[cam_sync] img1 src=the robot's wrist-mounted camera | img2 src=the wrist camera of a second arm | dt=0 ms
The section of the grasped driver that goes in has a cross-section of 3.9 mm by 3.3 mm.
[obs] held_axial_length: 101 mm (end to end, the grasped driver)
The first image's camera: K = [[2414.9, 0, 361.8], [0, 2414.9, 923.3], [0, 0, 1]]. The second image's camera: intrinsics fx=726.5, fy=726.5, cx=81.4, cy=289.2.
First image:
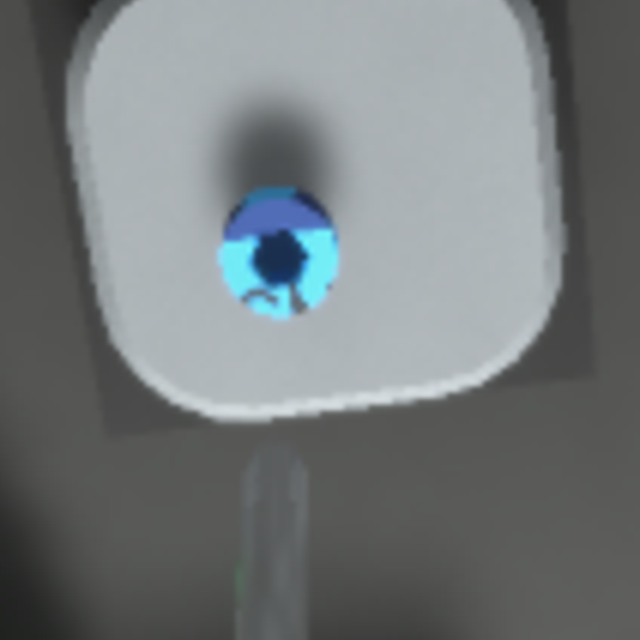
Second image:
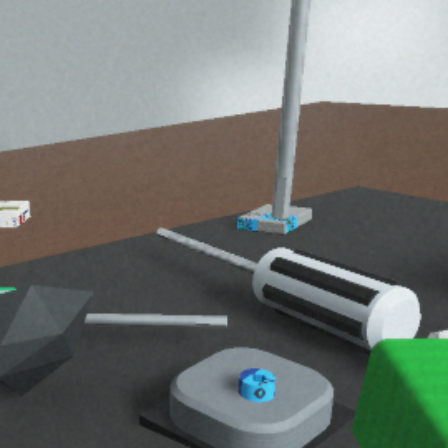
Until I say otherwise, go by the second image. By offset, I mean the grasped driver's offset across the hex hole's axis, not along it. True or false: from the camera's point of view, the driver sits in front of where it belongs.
True

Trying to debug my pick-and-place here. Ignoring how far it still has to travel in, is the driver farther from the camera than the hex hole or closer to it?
Closer

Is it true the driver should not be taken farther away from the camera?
No

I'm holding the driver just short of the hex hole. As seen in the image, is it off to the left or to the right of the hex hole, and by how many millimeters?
To the right, 2 mm

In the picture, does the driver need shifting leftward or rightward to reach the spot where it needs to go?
It needs shifting leftward.

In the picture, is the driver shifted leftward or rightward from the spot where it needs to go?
It's shifted rightward.
